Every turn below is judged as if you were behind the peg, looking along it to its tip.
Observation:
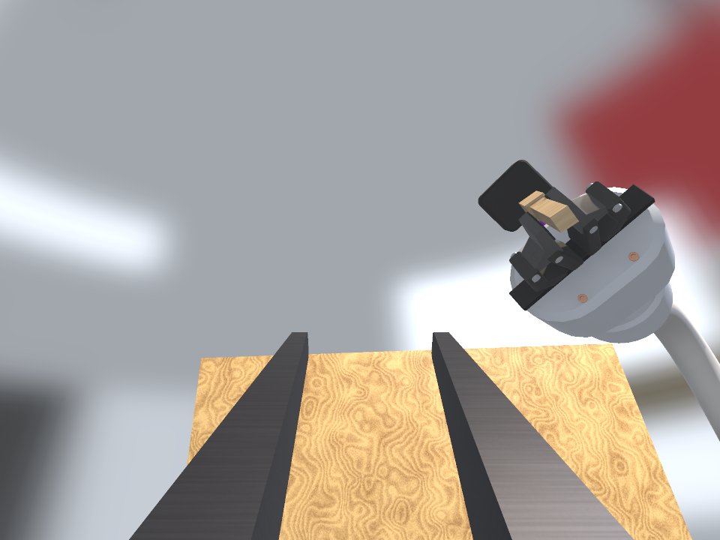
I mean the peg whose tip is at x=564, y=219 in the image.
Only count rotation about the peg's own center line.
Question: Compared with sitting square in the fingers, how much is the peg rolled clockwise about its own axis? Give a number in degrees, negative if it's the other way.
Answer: -9
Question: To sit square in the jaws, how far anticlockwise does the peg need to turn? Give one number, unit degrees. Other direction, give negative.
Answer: -9
